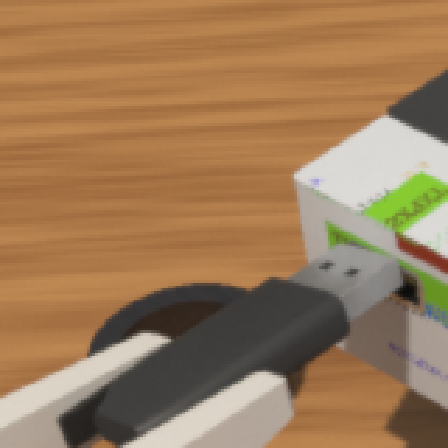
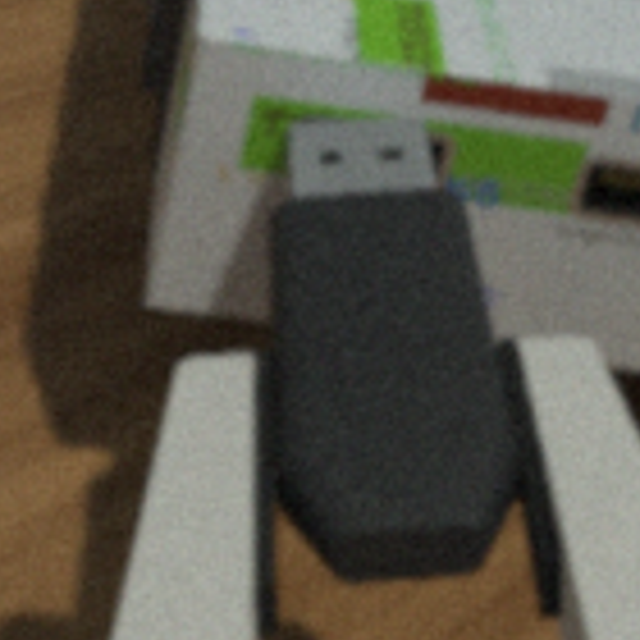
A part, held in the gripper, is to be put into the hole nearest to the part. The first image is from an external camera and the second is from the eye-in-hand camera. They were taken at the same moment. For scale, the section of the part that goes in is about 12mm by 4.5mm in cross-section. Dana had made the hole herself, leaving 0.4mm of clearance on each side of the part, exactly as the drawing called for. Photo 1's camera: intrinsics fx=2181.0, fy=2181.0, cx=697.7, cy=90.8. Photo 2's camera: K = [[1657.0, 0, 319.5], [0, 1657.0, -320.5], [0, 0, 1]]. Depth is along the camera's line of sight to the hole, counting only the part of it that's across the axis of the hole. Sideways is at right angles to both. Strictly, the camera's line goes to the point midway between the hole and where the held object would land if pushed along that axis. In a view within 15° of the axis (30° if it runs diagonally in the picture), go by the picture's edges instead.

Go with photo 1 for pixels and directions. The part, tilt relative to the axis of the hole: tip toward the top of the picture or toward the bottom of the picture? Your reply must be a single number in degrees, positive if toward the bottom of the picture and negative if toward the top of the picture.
+1

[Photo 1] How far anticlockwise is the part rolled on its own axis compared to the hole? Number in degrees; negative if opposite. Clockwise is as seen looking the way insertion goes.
+13

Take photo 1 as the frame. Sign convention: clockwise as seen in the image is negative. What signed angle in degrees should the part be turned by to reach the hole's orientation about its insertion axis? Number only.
-13

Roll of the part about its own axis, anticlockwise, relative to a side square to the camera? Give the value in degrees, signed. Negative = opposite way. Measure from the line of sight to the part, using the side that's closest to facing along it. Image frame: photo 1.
-31

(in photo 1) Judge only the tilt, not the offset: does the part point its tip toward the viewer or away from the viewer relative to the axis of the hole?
Away

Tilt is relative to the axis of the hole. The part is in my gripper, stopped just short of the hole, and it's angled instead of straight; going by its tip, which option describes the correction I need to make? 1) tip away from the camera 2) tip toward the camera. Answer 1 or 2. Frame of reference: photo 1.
2

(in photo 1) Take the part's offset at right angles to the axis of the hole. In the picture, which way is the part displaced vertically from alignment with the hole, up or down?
Up

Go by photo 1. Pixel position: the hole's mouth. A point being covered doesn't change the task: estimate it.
(386, 276)

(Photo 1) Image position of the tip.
(372, 263)

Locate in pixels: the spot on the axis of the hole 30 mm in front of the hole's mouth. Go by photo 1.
(225, 391)

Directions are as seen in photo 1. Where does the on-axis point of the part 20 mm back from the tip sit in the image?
(267, 334)

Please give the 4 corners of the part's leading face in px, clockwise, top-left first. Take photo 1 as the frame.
(340, 242), (397, 256), (405, 284), (348, 269)

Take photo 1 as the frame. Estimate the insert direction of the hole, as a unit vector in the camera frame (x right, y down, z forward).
[0.62, -0.45, 0.64]

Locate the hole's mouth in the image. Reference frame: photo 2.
(372, 156)

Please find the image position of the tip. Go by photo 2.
(356, 139)

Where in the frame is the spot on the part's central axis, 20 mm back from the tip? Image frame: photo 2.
(375, 289)

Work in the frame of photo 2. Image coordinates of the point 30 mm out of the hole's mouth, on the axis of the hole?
(399, 409)

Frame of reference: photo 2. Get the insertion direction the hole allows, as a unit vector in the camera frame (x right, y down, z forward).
[-0.04, -0.35, 0.93]

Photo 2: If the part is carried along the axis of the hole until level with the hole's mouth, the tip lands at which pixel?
(356, 135)

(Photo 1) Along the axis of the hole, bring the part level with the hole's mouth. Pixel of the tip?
(375, 260)

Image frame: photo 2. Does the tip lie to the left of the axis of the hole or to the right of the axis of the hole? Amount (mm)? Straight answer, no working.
1.2 mm left

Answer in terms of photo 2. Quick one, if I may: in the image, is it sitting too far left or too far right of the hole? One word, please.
left
